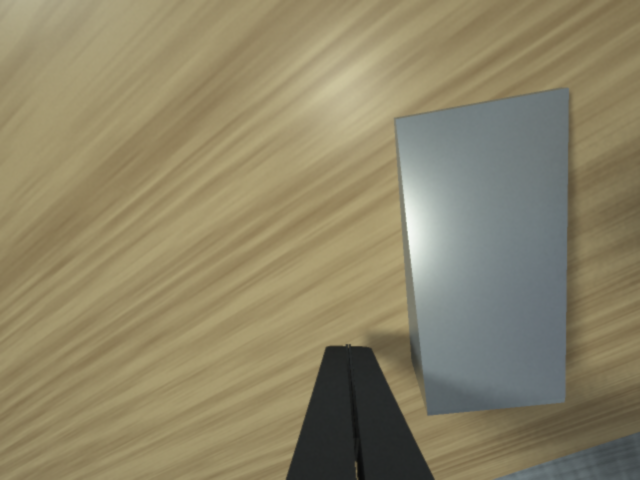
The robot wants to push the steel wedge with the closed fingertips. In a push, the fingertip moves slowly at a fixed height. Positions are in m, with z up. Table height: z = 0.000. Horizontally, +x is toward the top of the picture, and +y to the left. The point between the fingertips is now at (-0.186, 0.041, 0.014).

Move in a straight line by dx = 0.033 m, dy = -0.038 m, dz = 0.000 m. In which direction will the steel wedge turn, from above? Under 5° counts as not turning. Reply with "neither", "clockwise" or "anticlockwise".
clockwise
